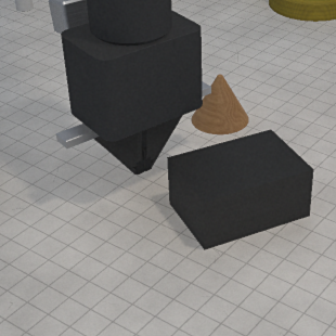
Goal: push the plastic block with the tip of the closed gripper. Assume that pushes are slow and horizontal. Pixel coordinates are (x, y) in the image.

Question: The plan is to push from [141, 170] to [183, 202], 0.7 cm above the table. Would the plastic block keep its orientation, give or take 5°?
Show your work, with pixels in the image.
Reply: In the image, it goes mostly right.
The center of mass is at [239, 187]. Projected to the push's height, it's at [239, 201].
The push's line passes below the center of mass.
Pushing right, below the center of mass, turns it counterclockwise.
Answer: No
